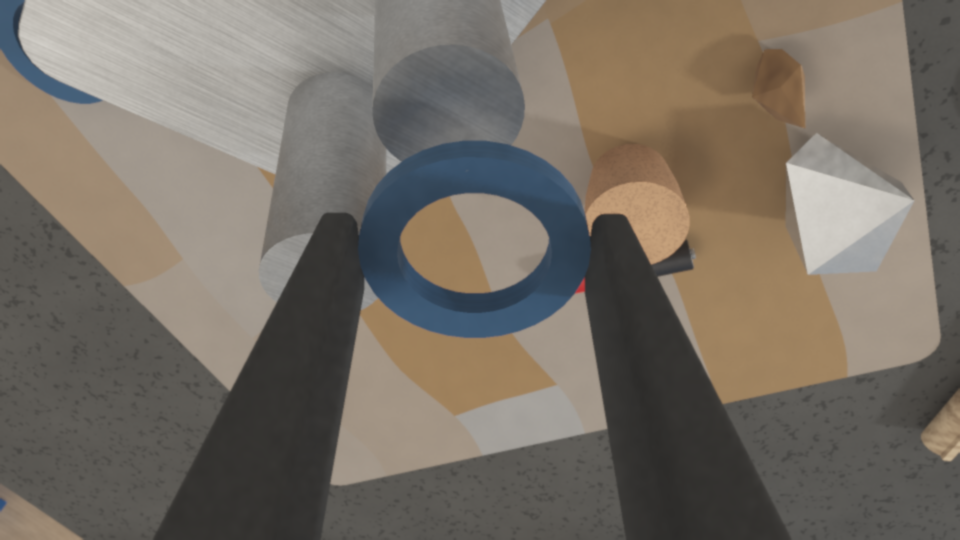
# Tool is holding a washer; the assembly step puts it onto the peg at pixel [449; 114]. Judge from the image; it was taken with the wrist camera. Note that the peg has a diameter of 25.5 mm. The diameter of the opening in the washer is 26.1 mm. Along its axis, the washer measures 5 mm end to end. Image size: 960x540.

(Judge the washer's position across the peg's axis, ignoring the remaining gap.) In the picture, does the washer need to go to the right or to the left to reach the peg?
It needs to go to the left.
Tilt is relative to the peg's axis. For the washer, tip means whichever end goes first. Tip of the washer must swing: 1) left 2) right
1
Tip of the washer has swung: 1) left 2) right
2
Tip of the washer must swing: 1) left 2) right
1
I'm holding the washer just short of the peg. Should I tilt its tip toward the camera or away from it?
Toward the camera.
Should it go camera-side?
Yes.
